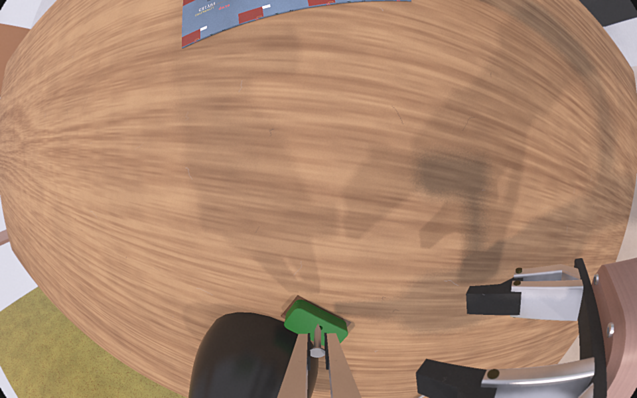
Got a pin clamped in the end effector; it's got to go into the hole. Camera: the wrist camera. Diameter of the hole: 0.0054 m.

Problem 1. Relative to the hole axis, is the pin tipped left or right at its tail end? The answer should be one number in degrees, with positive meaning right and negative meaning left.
-2
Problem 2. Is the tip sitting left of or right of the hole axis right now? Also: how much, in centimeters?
left, 0.10 cm
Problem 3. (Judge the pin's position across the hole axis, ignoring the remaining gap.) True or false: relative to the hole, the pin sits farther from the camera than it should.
False
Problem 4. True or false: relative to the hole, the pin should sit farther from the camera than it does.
True
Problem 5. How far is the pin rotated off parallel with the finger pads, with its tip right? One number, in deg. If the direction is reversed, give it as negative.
2
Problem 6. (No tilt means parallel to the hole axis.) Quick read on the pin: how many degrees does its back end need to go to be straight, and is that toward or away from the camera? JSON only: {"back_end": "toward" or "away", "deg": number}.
{"back_end": "toward", "deg": 9}
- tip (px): [318, 324]
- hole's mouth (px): [319, 328]
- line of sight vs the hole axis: 39°
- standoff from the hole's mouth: 1.62 cm
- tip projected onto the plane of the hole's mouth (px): [317, 311]
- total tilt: 9°
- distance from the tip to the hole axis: 1.68 cm
